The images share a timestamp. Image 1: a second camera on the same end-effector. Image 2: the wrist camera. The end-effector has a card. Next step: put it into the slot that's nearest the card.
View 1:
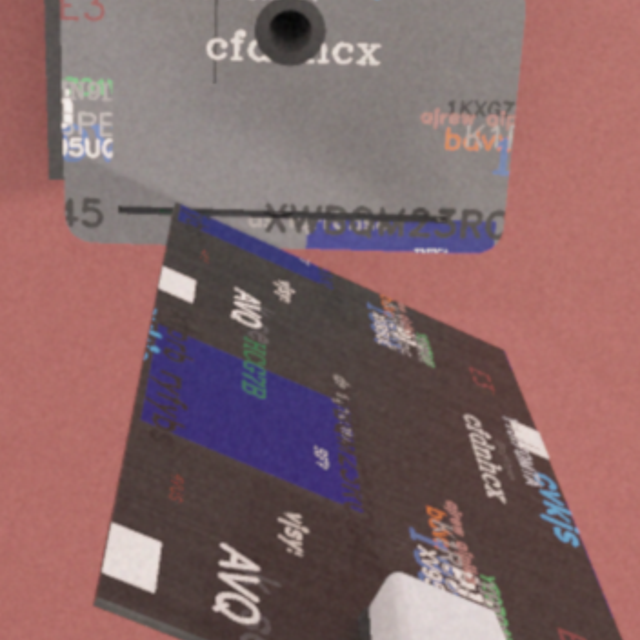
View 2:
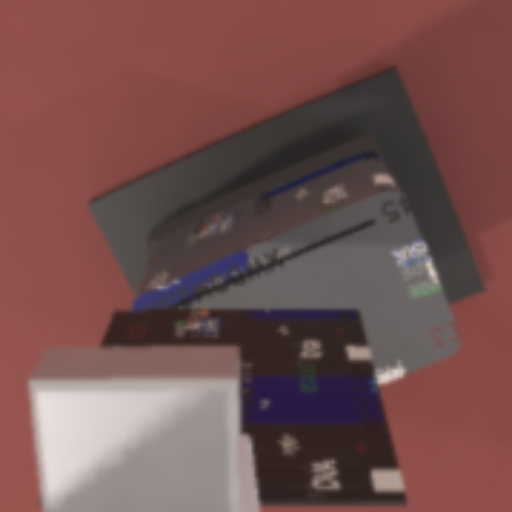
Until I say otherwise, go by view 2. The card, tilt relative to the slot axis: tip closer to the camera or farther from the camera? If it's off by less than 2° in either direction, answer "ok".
ok
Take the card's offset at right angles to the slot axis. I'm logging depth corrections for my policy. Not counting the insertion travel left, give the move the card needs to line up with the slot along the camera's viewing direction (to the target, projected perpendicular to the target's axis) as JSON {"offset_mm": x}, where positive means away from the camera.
{"offset_mm": -3.5}
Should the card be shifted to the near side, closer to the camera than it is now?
Yes
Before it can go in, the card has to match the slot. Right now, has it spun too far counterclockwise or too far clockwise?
clockwise
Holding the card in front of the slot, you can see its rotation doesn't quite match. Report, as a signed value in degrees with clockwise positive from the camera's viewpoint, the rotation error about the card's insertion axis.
+24.2 degrees
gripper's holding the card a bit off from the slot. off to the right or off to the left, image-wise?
to the left
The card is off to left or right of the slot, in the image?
Left
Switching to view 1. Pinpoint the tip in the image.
(342, 279)
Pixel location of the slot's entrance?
(282, 214)
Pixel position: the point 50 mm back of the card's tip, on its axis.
(371, 470)
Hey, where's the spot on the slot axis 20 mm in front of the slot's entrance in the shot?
(284, 262)
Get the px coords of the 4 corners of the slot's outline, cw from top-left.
(123, 205), (441, 215), (440, 223), (123, 213)
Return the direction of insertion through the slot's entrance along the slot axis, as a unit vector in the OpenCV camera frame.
[-0.02, -0.32, 0.95]
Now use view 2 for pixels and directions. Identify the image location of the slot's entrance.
(271, 264)
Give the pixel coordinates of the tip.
(236, 310)
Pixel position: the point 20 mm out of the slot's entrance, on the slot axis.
(271, 289)
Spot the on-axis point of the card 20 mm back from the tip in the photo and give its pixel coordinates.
(234, 342)
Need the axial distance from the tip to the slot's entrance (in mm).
25.1 mm
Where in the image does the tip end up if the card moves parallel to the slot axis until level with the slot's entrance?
(239, 277)
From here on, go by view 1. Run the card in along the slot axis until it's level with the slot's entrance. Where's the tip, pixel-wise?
(333, 217)
